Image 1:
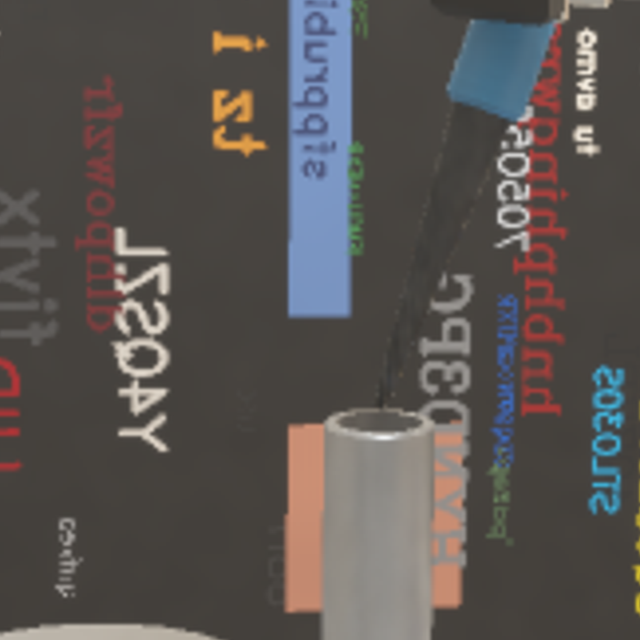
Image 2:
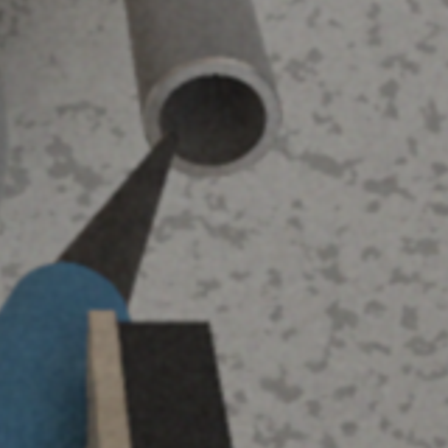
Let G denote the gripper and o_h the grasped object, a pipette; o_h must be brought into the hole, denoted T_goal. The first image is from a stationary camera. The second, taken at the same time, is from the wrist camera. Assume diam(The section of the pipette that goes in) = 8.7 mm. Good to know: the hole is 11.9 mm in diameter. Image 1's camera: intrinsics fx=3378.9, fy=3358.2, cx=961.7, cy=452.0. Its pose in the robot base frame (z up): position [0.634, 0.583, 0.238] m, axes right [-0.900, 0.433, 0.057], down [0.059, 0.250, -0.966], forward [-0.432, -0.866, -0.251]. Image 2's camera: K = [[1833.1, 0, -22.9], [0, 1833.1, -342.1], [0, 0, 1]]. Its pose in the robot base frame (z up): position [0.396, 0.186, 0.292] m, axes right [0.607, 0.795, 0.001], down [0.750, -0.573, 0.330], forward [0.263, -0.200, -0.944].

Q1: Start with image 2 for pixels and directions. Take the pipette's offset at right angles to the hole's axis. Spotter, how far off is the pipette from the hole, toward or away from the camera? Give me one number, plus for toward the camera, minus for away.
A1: -1.0 mm

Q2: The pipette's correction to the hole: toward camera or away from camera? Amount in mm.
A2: Toward camera, 1.0 mm.

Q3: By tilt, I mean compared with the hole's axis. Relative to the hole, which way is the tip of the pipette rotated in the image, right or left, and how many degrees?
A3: Right, 14 degrees

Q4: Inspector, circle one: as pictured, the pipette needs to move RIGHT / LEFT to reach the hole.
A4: Right

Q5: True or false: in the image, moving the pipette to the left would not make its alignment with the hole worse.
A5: False

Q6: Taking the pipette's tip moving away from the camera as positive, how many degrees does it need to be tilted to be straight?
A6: -16°

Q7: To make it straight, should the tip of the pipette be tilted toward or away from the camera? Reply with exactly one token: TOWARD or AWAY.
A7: TOWARD
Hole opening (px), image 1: (379, 422)
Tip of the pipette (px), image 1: (378, 410)
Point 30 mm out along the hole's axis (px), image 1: (382, 212)
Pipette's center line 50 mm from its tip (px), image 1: (494, 77)
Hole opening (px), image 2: (212, 120)
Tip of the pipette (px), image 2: (170, 138)
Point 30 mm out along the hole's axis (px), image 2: (251, 301)
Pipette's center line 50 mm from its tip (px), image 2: (56, 347)
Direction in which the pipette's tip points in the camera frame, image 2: [0.29, -0.10, 0.95]
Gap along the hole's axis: 0.5 mm
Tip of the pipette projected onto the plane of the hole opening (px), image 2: (170, 136)
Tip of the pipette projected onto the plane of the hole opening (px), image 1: (378, 413)
